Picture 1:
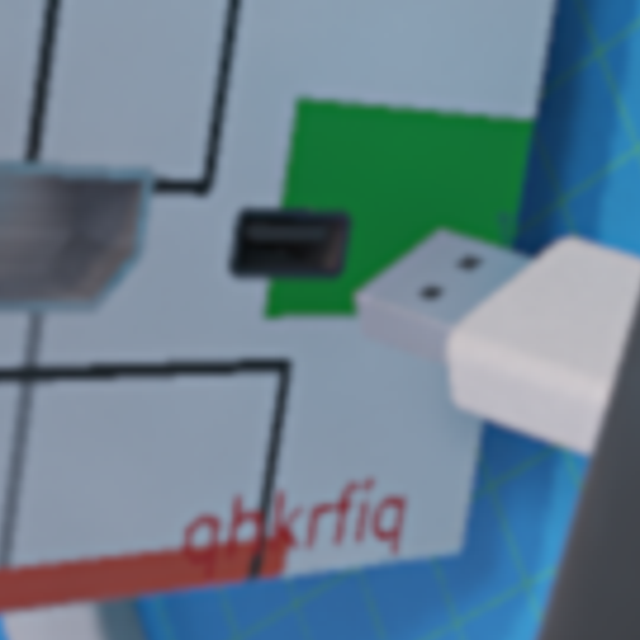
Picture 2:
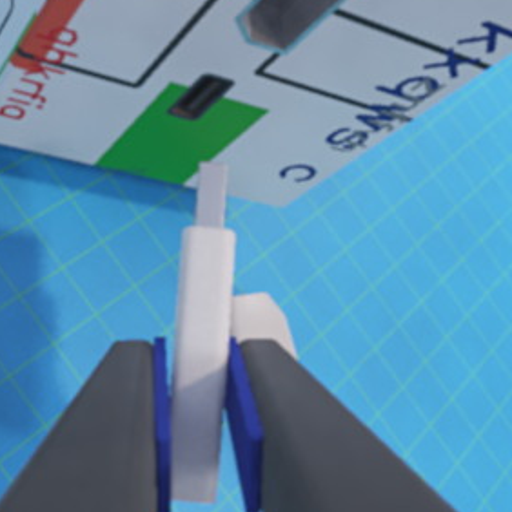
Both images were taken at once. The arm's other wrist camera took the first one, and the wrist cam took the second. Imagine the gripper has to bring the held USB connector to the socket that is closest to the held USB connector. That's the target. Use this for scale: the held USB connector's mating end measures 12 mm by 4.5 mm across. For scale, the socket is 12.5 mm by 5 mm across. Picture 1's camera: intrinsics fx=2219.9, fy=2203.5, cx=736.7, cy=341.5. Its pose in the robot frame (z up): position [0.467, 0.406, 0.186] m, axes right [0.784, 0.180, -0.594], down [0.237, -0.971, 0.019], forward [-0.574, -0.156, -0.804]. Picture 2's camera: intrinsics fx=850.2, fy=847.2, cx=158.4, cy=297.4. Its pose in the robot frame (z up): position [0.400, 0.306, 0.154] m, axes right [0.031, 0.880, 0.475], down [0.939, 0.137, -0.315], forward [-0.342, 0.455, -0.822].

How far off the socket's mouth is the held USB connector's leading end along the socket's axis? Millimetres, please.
17 mm

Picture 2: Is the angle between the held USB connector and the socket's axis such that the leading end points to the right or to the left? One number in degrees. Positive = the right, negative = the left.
7

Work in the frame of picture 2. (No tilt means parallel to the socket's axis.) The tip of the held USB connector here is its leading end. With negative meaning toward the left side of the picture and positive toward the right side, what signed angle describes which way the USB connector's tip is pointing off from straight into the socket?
+7°

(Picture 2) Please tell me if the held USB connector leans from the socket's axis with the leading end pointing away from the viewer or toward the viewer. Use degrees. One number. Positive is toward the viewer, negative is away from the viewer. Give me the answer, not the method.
6

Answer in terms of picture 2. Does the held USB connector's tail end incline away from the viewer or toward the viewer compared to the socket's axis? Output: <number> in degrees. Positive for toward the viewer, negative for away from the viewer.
-6

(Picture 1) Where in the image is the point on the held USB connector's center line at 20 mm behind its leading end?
[591, 346]

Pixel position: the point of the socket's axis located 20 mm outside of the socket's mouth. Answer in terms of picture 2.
[205, 199]

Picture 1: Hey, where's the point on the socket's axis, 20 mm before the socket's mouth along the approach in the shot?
[445, 292]

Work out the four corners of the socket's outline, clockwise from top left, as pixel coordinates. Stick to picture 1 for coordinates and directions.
[242, 215], [345, 219], [337, 270], [234, 269]

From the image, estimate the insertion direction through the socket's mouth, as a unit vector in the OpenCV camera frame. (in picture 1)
[-0.78, -0.24, 0.57]

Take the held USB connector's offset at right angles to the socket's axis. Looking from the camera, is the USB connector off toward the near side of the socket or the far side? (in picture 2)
Near side

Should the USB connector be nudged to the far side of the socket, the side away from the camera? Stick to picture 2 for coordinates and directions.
Yes

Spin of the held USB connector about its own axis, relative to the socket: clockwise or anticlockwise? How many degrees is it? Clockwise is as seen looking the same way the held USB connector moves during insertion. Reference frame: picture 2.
anticlockwise, 28°

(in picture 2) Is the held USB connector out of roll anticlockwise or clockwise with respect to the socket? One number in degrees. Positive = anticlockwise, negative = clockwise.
28

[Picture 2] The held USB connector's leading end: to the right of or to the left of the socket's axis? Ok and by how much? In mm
right, 1 mm

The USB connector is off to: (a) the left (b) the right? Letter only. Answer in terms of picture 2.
b

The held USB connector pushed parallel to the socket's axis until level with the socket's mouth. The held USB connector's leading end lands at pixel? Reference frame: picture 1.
[274, 242]

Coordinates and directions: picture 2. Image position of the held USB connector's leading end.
[211, 176]

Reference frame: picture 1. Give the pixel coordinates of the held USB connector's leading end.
[401, 282]

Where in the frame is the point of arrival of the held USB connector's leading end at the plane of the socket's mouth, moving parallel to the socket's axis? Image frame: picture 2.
[206, 92]

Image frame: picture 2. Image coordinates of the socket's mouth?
[199, 97]

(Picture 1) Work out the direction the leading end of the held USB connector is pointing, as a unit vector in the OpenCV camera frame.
[-0.85, -0.28, 0.44]

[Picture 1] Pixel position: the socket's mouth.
[291, 243]

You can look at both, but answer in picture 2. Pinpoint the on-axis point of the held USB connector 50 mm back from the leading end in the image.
[189, 479]
